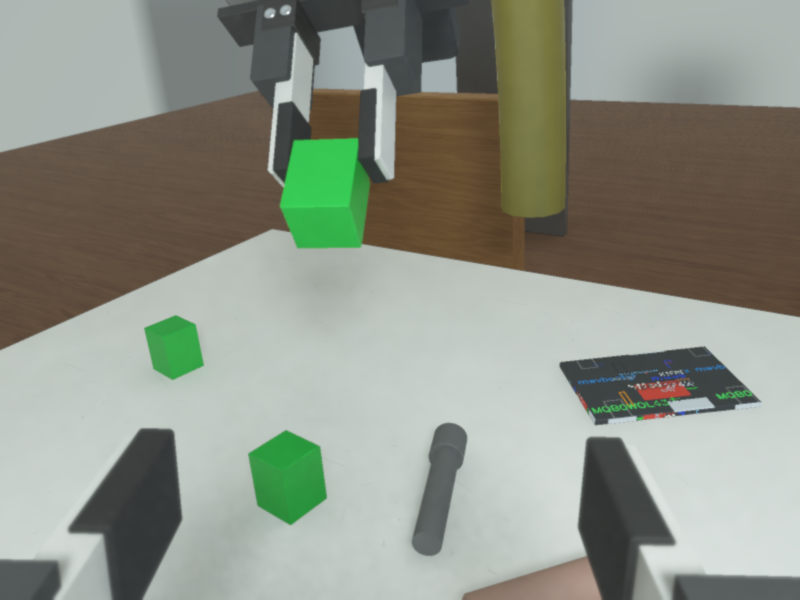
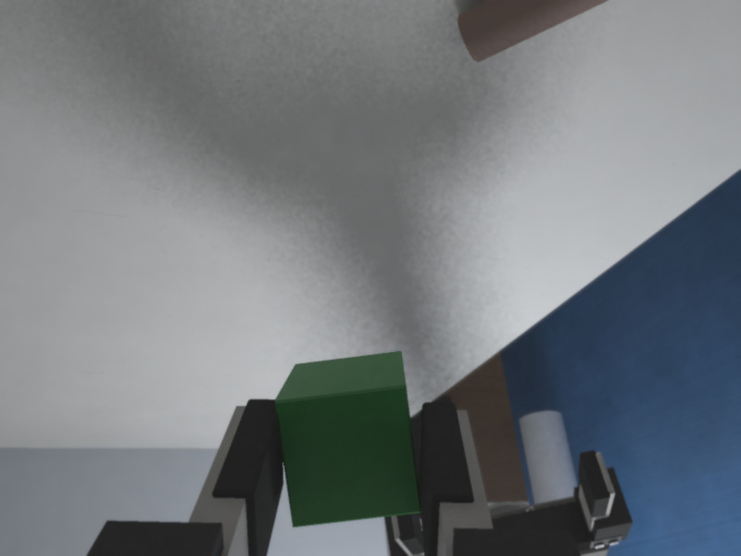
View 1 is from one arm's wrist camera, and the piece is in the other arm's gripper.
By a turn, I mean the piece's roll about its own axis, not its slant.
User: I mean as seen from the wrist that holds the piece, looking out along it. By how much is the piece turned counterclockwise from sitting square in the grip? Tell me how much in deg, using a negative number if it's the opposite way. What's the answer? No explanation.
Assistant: +8

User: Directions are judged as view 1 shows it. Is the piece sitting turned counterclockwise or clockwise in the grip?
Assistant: Clockwise
